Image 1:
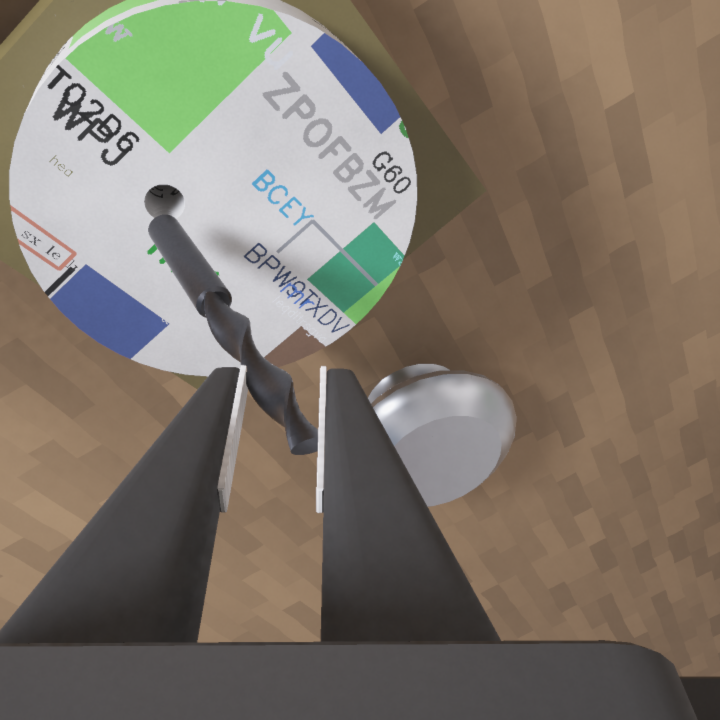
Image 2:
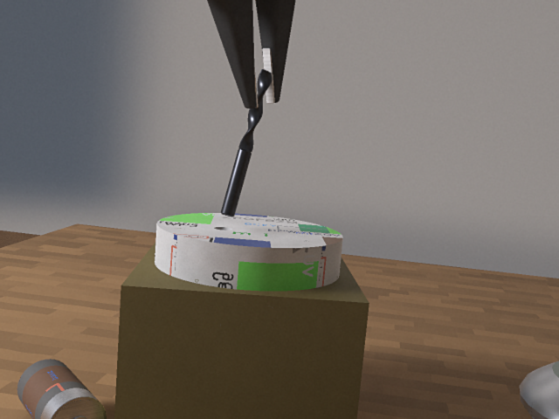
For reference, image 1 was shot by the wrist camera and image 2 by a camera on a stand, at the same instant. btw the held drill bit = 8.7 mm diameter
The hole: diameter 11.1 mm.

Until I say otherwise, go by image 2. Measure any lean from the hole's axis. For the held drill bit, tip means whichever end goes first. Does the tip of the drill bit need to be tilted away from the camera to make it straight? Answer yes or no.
yes
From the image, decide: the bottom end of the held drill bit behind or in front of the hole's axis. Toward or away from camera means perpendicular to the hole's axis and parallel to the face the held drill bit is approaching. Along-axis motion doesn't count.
In front
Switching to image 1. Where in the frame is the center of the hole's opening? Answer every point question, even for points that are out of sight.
(164, 202)
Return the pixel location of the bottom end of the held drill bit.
(163, 227)
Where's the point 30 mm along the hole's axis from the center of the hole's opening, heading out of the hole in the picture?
(167, 253)
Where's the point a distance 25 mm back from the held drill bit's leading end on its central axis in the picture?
(192, 271)
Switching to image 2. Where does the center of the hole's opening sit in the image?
(223, 228)
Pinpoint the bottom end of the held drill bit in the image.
(227, 215)
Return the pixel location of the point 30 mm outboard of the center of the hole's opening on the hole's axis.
(226, 180)
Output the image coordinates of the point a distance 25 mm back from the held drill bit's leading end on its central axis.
(238, 176)
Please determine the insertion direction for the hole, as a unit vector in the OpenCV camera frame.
[-0.08, 0.99, 0.14]
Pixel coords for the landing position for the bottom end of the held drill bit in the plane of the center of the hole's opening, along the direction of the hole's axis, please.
(226, 229)
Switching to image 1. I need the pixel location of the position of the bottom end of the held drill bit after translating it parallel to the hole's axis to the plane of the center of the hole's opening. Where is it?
(162, 214)
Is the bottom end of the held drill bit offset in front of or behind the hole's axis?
Behind
